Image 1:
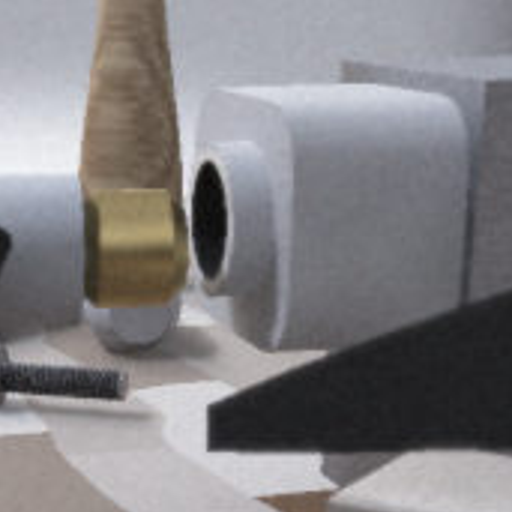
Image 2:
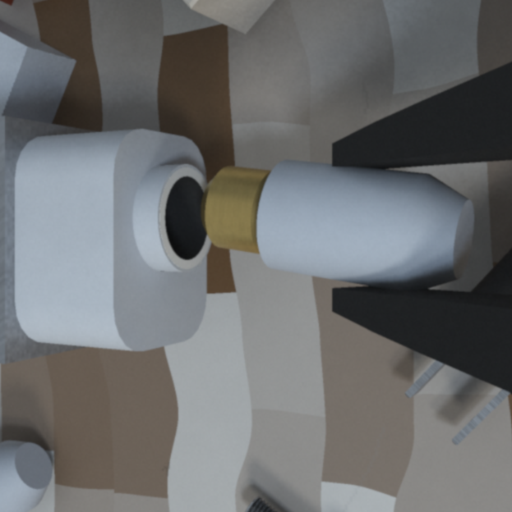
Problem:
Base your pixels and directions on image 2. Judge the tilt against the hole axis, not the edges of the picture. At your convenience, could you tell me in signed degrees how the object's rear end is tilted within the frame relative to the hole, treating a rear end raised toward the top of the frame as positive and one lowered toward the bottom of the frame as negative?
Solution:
-8°
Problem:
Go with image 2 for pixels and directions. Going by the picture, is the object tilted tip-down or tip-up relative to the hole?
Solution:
tip-up
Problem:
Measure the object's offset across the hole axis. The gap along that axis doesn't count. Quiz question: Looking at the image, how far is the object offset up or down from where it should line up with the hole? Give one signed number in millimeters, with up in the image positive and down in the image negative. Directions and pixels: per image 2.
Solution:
+2.3 mm
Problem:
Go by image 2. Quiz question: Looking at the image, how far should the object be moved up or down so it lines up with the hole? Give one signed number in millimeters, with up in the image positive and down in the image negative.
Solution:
-2.3 mm
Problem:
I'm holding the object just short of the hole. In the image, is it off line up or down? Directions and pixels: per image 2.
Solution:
up
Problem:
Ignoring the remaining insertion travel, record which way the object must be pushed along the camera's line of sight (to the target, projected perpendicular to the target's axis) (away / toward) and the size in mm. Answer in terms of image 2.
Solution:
Toward, 3.1 mm
